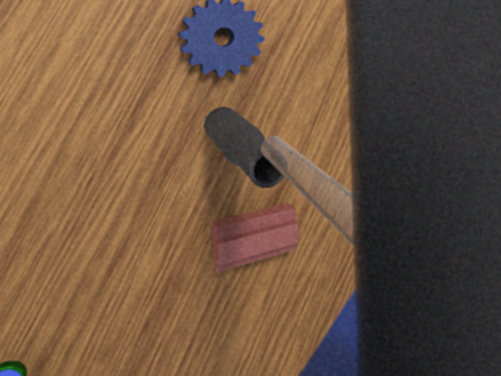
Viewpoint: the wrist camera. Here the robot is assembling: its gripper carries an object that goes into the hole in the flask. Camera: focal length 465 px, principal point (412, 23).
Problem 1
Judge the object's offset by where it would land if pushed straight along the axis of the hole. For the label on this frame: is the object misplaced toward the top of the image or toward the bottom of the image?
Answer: Top
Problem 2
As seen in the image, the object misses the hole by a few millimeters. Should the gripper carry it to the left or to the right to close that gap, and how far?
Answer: To the right, 1 mm
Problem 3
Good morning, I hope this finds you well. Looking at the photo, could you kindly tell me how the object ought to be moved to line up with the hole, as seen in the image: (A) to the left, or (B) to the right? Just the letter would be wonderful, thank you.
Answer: B
